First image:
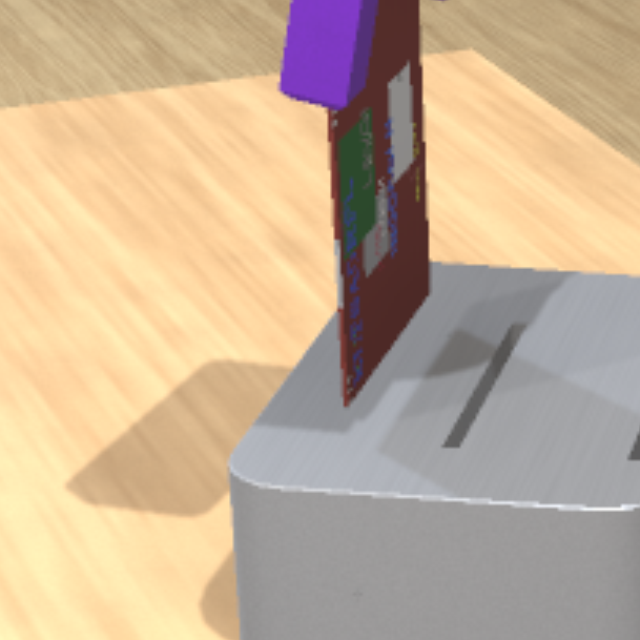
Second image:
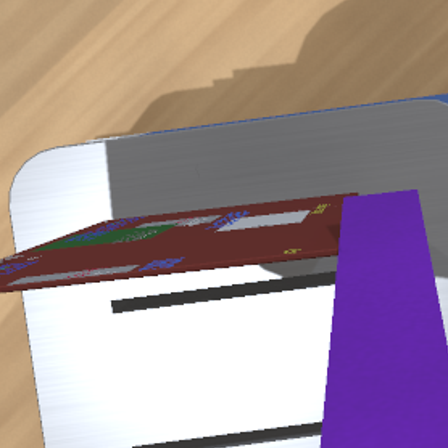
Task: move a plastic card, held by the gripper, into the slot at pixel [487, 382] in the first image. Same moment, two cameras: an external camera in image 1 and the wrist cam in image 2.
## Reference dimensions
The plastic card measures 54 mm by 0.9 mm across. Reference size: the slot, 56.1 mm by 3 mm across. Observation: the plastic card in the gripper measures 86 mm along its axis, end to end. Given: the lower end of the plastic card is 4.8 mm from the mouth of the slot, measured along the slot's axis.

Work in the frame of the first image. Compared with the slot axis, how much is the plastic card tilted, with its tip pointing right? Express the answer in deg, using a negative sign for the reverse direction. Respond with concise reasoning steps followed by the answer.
Tip at x=389, y=347
50 mm back along its center line: x=377, y=90
If it were straight, that would be at x=378, y=90
The difference has a component of 1.3 px left
At about 5.79 px/mm, that's 1.3 / 5.79 = 0.2 mm
Its tail end leans asin(0.2 / 50) = 0° that way
Final answer: 0
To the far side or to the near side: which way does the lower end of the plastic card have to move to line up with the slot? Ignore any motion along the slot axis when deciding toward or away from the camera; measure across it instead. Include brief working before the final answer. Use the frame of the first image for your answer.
The first image: tip at x=389, y=347, slot at x=487, y=382
The second image: tip at x=232, y=208, slot at x=238, y=290
Let g be the gap along the axis, d the offset away from the first image's camera, and s the offset to the right in the first image
s ≈ -17.4 mm
In the first image it looks 6.9 mm out along the axis: 0.91 g + 0.41 d + 0.01 s = 6.9
In the second image it looks -12.5 mm out along the axis: 0.24 g - 0.85 d + 0.46 s = -12.5
Solving: g = 4.8 mm, d = 6.6 mm
Final answer: Near side
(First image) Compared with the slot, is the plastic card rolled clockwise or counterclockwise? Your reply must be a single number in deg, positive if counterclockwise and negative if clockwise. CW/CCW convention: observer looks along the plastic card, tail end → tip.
-1
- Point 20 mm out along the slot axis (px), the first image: x=484, y=282
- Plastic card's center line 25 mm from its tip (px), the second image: x=210, y=221
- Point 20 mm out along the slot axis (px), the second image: x=222, y=309
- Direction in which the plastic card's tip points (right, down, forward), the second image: [-0.01, -0.03, 1.00]
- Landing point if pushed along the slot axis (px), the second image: x=235, y=205
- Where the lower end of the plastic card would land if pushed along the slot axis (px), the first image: x=390, y=371
